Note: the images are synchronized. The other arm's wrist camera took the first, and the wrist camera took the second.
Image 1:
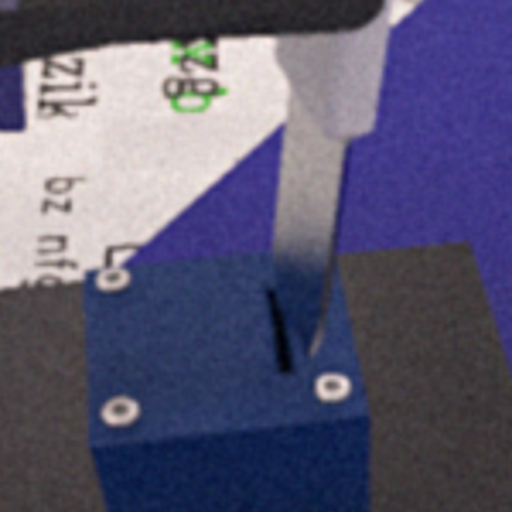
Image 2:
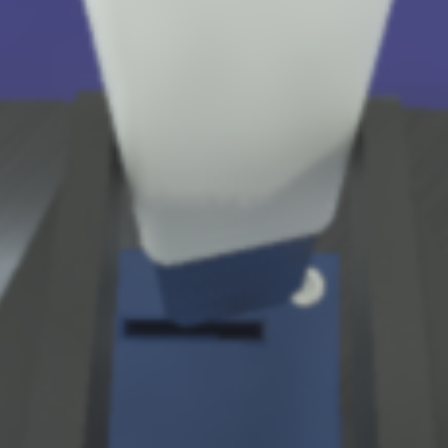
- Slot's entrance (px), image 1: [279, 326]
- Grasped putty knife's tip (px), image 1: [293, 328]
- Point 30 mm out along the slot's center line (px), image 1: [268, 182]
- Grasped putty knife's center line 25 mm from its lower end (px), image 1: [308, 206]
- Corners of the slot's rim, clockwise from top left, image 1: [265, 285], [280, 283], [294, 369], [279, 371]
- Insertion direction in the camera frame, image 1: [-0.02, 0.60, 0.80]
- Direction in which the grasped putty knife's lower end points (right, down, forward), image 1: [-0.16, 0.61, 0.78]
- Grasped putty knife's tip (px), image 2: [234, 313]
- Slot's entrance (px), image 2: [193, 328]
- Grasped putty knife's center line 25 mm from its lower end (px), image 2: [235, 265]
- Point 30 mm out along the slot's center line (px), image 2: [184, 306]
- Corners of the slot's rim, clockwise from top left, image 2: [124, 318], [263, 321], [263, 338], [123, 335]
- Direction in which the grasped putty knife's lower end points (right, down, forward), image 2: [-0.02, 0.42, 0.91]
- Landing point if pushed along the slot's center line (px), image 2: [234, 317]
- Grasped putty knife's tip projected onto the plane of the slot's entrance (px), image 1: [294, 350]

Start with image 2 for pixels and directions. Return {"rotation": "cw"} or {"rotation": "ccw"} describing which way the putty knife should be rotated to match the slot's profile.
{"rotation": "cw"}

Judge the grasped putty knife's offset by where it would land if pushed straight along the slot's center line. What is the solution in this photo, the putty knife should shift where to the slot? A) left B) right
A

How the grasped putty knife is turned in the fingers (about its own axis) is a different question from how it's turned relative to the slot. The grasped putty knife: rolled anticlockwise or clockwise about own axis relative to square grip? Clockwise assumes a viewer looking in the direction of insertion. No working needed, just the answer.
Anticlockwise

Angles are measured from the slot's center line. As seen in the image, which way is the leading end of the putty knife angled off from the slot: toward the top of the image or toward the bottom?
bottom

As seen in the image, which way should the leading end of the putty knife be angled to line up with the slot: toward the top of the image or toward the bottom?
top
